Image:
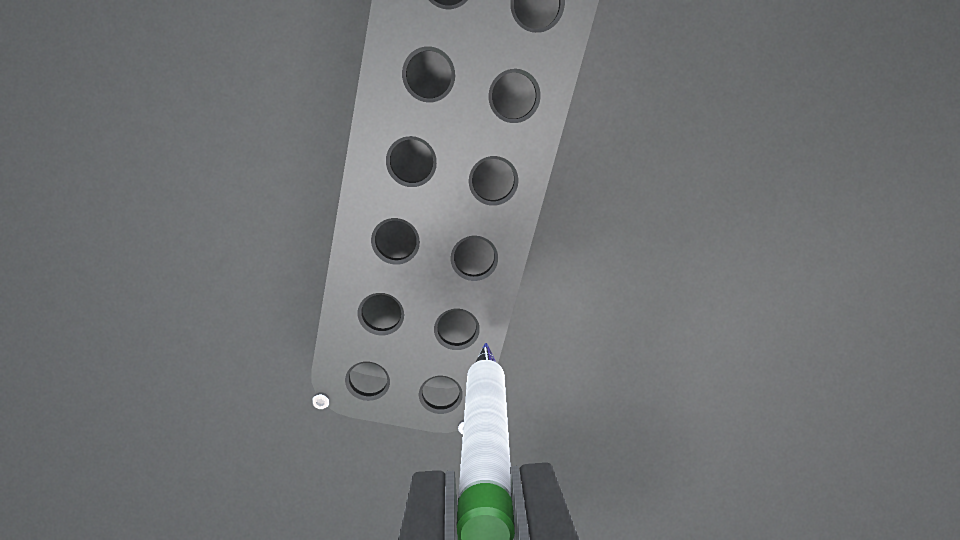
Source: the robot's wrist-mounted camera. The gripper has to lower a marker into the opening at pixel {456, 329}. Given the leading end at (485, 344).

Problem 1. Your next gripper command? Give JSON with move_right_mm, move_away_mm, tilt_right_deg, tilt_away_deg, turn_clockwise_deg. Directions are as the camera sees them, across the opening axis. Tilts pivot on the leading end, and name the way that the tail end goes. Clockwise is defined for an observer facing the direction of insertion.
{"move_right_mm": -10.2, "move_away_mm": -0.6, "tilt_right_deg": 3, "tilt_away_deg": 4, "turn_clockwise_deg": 0}
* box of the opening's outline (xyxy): [437, 311, 476, 347]
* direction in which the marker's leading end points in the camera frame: [0.01, -0.27, 0.96]
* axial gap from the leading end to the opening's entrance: 1.23 cm
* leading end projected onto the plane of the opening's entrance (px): (484, 329)
